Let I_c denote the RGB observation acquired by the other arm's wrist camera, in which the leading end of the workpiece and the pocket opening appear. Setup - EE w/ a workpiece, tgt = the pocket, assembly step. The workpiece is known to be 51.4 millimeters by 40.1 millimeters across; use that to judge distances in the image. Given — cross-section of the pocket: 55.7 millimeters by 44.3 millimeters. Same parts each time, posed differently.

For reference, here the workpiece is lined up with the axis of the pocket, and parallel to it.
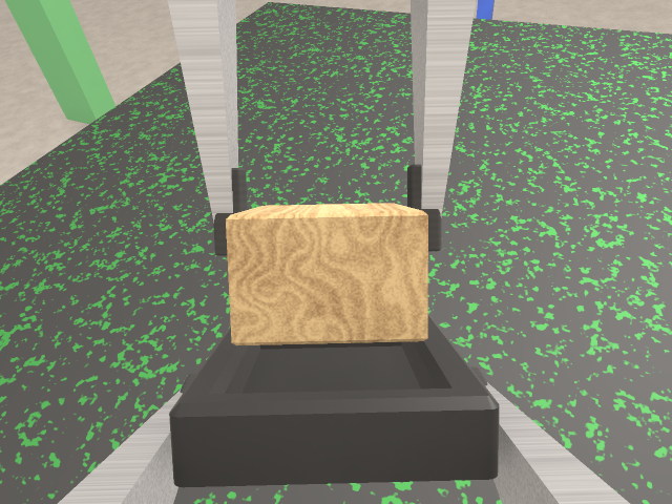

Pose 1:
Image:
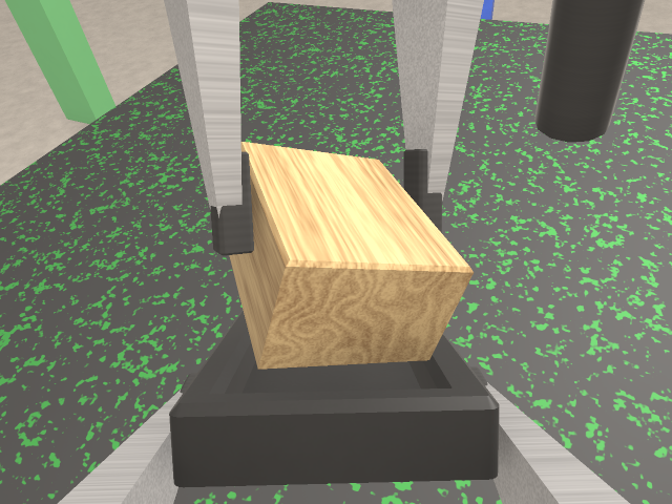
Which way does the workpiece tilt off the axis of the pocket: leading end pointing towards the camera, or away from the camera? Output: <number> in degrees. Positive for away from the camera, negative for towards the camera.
25
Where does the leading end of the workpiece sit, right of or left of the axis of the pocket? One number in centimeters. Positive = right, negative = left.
-0.35
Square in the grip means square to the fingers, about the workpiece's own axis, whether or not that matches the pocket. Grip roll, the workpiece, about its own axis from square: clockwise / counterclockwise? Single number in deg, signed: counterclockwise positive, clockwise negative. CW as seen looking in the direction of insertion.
-6
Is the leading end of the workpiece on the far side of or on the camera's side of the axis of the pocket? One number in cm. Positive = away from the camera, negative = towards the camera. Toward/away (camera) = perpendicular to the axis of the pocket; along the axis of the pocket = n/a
-0.06
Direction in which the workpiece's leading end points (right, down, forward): [-0.26, 0.82, 0.51]

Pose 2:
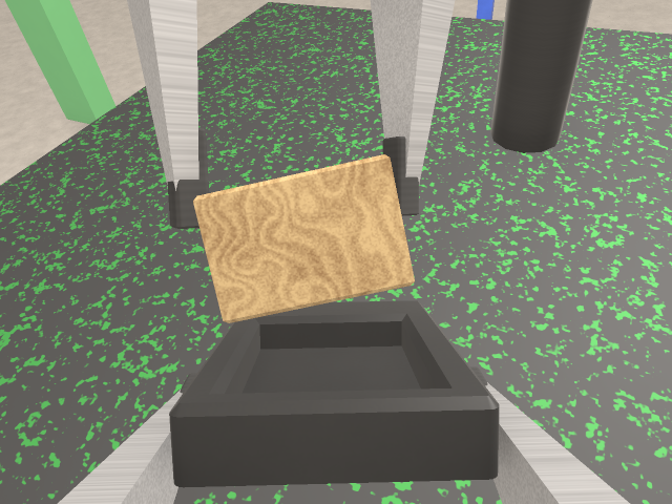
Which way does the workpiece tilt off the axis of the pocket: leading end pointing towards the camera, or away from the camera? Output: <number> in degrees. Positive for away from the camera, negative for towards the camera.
-1
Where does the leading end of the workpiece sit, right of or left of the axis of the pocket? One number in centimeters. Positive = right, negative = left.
-0.12
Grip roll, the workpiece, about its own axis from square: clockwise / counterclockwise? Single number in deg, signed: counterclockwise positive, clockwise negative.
-32
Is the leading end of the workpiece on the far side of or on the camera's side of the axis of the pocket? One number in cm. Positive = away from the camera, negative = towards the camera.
0.08
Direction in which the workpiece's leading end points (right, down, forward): [0.21, 0.97, 0.12]

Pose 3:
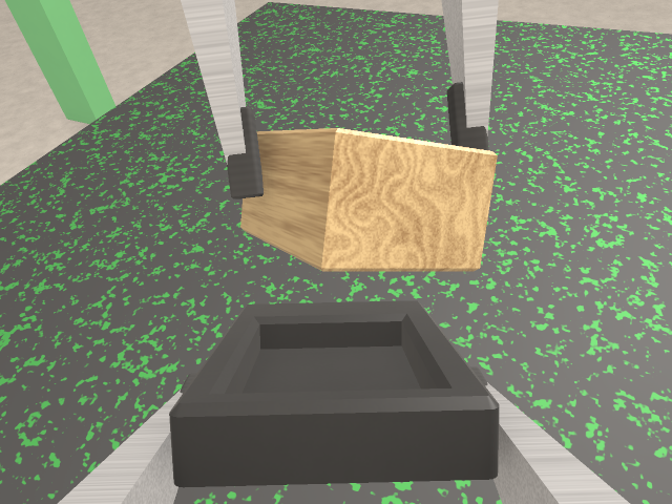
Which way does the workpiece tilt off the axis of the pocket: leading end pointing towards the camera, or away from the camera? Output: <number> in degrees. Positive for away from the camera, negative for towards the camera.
2
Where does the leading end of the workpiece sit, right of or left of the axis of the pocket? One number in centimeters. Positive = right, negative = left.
0.48
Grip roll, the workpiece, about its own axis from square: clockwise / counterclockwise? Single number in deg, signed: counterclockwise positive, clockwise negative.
27
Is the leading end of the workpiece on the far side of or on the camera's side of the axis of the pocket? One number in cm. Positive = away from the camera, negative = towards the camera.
0.06
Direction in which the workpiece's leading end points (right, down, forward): [-0.10, 0.98, 0.16]

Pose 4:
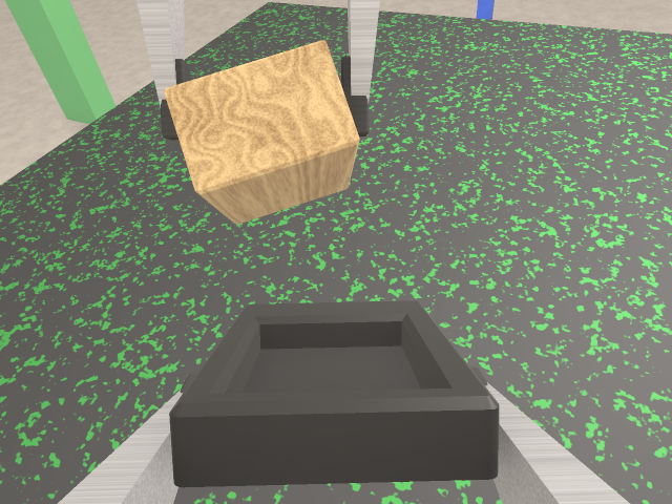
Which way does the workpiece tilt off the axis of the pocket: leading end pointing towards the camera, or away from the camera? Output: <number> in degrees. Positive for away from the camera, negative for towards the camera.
-13
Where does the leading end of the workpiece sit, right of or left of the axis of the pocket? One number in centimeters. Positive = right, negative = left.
-1.06
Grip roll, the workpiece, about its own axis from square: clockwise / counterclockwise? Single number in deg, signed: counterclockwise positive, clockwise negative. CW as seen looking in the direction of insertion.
1
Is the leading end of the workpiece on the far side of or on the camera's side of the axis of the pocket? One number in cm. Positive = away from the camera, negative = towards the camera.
1.89
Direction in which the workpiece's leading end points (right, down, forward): [0.32, 0.95, -0.07]

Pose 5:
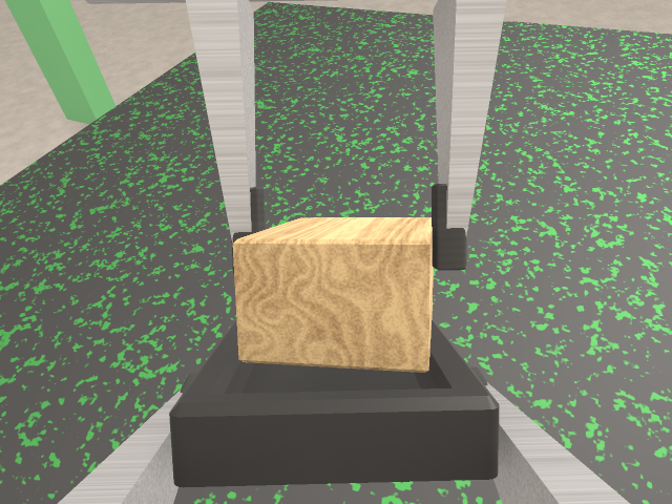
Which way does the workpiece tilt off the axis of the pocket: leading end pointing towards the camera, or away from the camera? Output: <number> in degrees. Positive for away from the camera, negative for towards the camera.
1
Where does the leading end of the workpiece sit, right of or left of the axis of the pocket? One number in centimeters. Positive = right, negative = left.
0.54
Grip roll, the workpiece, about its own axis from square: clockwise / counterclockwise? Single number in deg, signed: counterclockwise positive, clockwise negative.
-12
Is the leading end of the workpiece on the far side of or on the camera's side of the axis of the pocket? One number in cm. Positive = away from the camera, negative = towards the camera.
-0.01
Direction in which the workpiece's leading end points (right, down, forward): [0.02, 0.99, 0.15]

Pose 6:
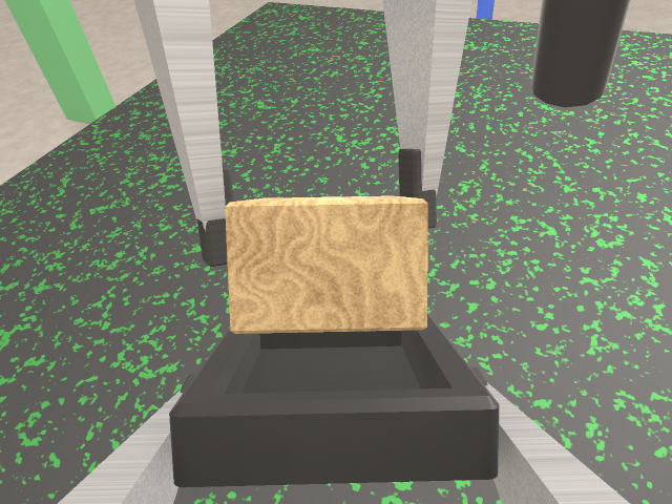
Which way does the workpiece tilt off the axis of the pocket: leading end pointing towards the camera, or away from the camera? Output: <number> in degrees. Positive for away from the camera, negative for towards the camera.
0
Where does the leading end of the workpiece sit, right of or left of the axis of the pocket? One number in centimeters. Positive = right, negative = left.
-0.01
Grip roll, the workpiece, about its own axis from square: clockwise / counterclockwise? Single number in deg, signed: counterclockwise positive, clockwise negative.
-25
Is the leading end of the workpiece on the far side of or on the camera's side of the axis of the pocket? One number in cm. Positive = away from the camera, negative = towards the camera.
0.00
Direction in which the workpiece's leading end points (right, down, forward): [0.02, 0.99, 0.12]

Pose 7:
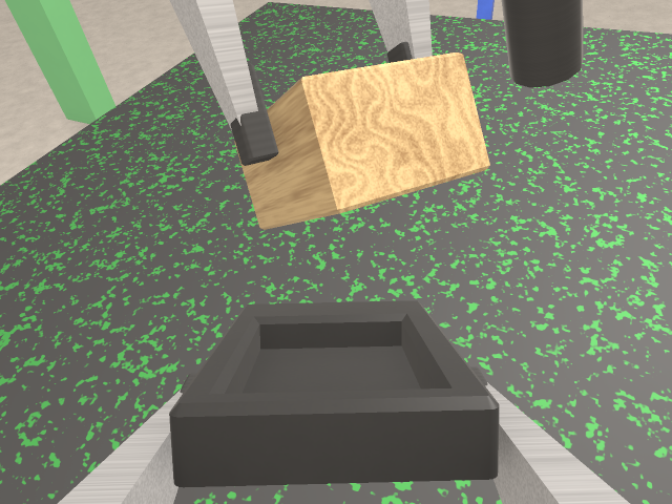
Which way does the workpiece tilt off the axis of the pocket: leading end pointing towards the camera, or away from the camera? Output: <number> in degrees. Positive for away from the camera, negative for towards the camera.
-1
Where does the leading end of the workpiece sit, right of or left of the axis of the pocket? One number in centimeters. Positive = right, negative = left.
0.88
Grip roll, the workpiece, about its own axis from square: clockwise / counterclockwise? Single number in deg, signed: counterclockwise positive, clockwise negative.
0
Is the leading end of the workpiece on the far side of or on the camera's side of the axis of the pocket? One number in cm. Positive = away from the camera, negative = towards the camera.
0.42
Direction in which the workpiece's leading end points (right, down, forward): [0.27, 0.96, 0.10]
